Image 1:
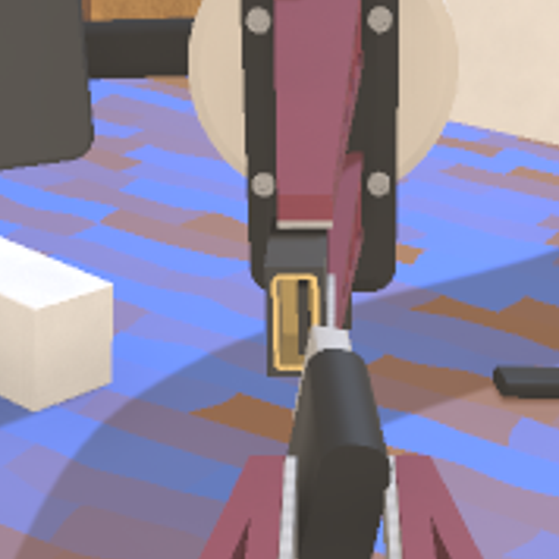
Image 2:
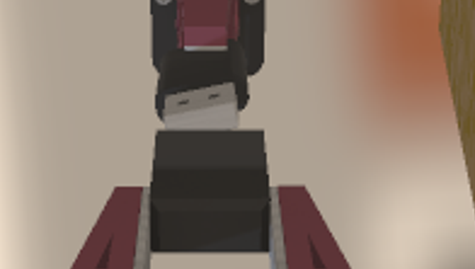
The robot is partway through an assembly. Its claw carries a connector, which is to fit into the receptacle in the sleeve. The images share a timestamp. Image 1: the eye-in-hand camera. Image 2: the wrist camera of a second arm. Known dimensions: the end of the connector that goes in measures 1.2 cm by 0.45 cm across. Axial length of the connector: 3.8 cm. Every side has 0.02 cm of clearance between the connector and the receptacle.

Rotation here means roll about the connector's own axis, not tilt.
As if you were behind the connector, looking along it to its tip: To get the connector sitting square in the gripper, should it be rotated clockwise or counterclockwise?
Counterclockwise

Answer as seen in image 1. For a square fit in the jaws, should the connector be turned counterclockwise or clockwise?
Counterclockwise

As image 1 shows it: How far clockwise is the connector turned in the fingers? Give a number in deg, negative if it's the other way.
+12

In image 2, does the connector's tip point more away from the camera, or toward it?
Toward

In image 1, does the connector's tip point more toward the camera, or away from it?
Away
